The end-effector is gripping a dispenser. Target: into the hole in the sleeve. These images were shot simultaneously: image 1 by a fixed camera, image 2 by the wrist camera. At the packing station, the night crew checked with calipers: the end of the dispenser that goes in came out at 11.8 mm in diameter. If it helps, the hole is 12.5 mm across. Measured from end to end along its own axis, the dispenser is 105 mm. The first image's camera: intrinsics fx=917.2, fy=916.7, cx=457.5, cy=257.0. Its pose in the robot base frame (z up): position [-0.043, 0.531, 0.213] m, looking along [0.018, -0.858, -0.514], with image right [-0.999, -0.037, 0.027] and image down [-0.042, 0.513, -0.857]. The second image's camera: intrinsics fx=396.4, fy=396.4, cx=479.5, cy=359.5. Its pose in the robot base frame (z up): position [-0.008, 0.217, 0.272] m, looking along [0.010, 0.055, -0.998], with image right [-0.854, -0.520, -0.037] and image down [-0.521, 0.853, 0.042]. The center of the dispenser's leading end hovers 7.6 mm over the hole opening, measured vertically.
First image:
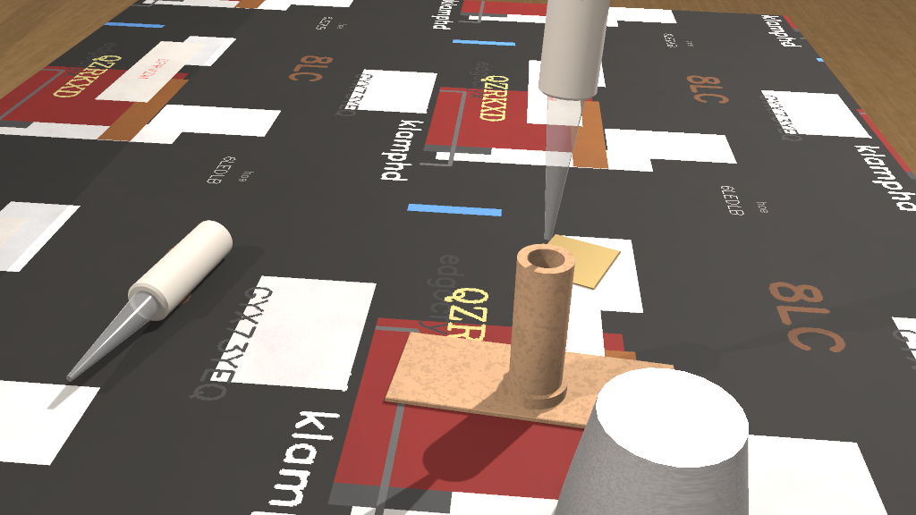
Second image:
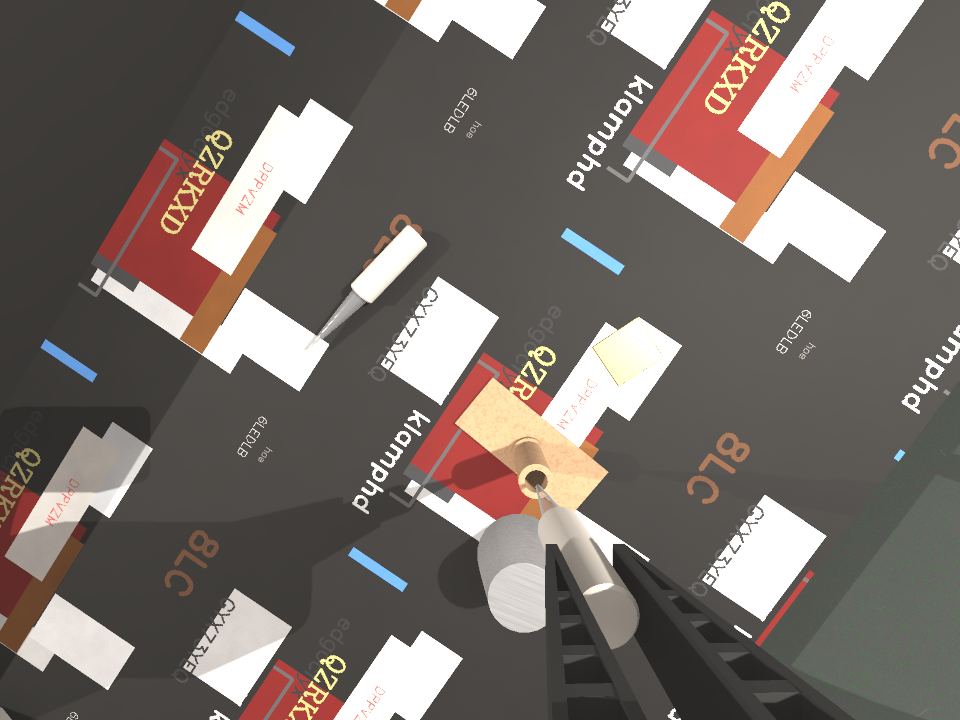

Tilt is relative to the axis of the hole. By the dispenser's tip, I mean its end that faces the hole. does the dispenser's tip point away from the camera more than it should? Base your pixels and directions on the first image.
no
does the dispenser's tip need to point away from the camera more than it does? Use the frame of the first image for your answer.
yes
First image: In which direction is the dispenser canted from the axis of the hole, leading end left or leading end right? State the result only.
left
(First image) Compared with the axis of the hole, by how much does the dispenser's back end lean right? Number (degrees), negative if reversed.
2
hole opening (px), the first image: [546, 258]
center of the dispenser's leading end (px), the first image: [548, 238]
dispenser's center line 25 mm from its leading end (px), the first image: [557, 167]
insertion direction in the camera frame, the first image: [-0.03, 0.86, 0.51]
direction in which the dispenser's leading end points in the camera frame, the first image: [-0.07, 0.88, 0.46]
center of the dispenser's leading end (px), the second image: [537, 486]
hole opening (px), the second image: [536, 481]
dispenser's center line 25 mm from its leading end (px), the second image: [547, 504]
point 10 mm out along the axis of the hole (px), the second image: [538, 488]
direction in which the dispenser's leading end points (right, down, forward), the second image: [-0.03, -0.01, 1.00]
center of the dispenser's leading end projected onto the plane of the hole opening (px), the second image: [536, 481]
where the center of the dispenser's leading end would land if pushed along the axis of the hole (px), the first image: [546, 258]
